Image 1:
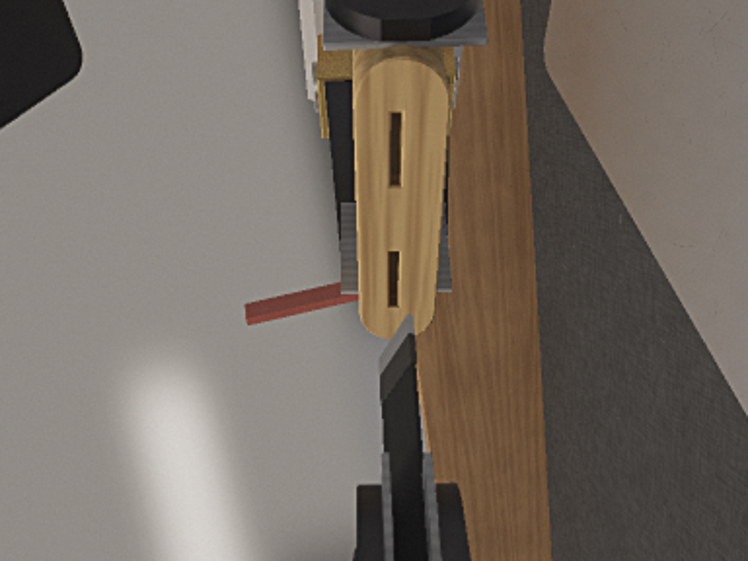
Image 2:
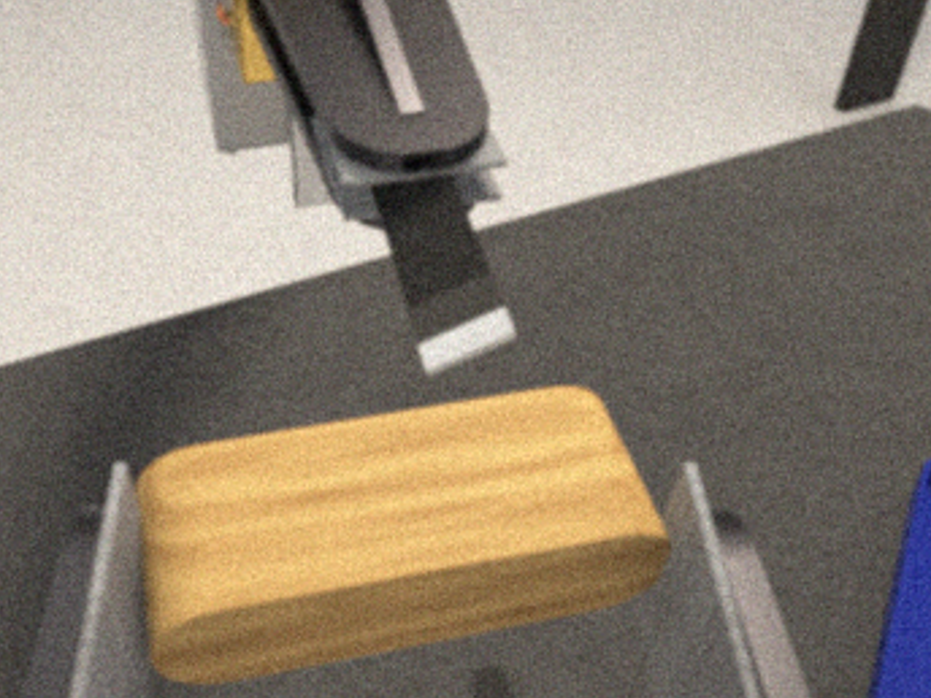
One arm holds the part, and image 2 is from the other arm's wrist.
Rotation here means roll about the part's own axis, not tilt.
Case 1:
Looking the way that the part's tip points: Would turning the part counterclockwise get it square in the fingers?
yes

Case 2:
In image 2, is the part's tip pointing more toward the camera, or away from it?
toward

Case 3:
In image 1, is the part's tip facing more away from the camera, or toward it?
away

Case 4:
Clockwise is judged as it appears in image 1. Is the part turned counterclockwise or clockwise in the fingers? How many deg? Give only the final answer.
clockwise, 24°
